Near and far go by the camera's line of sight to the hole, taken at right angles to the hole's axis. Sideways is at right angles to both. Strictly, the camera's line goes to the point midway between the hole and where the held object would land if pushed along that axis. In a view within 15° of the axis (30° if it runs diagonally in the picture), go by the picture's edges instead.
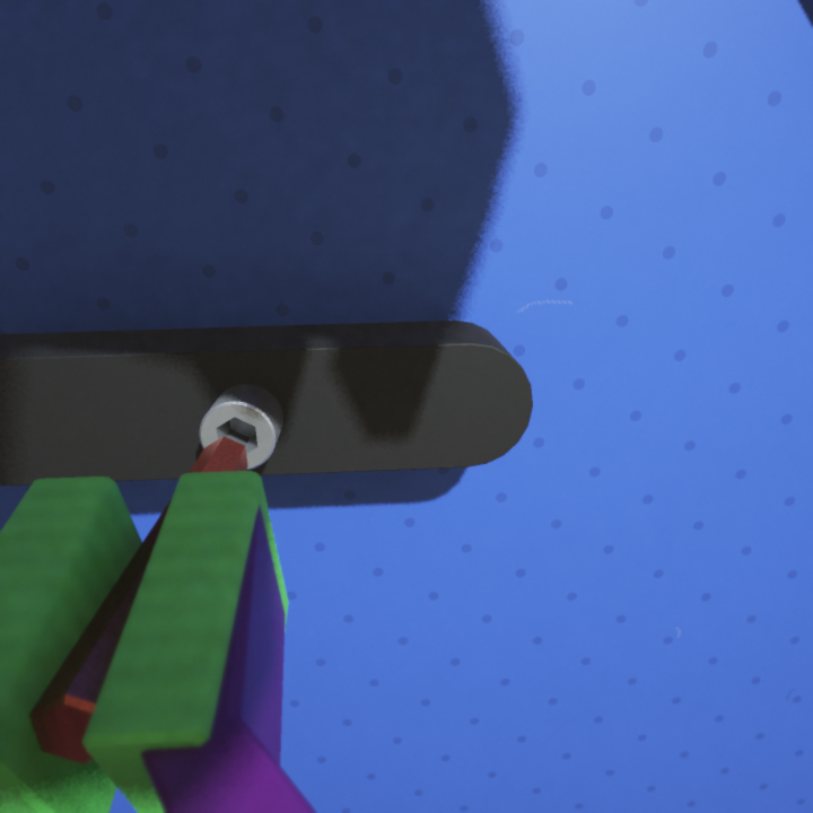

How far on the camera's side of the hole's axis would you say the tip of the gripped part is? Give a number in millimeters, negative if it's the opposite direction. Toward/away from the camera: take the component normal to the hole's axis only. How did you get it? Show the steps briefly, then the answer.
Tip at x=227, y=455, hole at x=237, y=437
Gap along the axis ≈ 7.0 mm
Pushed straight in, it lands at x=237, y=438
Its miss has a component of 0.5 px farther from the camera
Scale that way ≈ 5.36 px/mm
Offset = 0.5 / 5.36 = 0.1 mm
Answer: -0.1
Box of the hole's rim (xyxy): [216, 418, 257, 456]
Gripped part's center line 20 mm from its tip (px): x=189, y=524
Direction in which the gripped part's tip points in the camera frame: [-0.05, -0.35, 0.93]
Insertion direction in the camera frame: [-0.05, -0.35, 0.93]
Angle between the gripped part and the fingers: 17 degrees
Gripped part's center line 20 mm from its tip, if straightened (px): x=189, y=524
